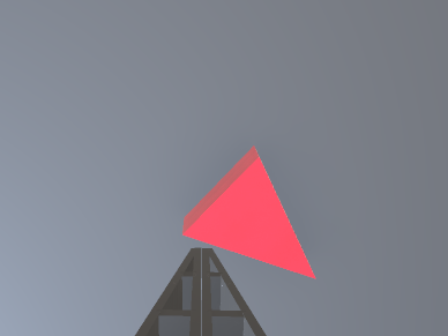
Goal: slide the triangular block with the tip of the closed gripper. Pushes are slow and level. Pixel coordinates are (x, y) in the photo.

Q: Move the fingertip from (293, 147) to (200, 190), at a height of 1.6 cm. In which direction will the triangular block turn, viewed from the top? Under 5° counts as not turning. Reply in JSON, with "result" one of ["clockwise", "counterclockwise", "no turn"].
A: {"result": "counterclockwise"}
